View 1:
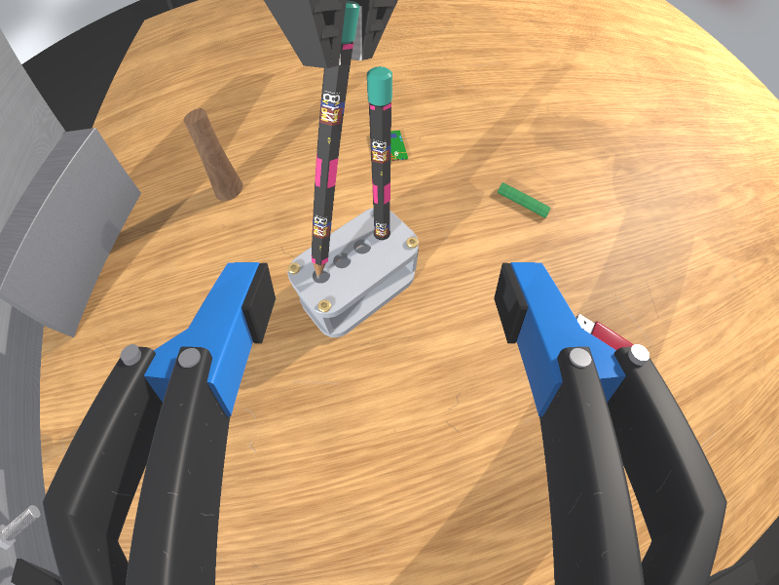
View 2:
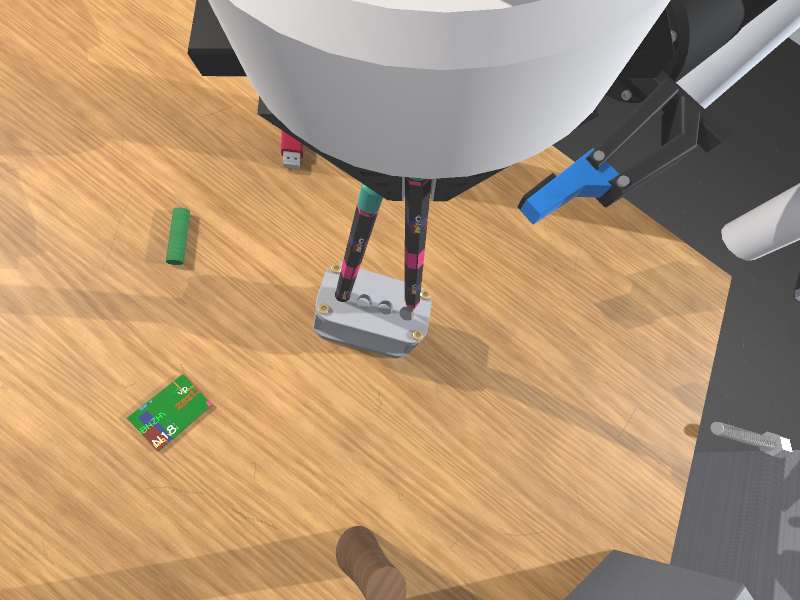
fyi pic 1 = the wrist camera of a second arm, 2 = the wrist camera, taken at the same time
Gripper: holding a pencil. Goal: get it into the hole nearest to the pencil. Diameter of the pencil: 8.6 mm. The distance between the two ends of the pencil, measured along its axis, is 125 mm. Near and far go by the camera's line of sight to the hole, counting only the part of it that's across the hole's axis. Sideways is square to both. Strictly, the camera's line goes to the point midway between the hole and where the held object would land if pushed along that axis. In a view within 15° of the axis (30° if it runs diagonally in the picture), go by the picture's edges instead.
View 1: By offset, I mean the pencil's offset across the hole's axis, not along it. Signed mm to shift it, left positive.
-1.7 mm
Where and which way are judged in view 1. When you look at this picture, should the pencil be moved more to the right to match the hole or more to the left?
right
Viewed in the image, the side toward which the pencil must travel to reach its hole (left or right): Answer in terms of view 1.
Right
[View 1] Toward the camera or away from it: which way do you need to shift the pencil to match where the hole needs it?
Away
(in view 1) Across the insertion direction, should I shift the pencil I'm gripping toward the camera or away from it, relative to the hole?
I should shift it away from the camera.
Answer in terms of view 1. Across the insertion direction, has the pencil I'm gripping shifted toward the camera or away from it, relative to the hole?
It has shifted toward the camera.
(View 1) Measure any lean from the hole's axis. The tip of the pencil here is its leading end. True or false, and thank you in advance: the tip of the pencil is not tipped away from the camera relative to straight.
True
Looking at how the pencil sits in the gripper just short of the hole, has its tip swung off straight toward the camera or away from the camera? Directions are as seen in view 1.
Its tip has swung 7° toward the camera.
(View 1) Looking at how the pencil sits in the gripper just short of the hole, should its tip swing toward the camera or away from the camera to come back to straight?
Its tip should swing 7° away from the camera.
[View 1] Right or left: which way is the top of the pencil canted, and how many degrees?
Right, 13 degrees
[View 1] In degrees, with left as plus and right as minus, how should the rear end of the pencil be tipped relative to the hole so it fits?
+13°
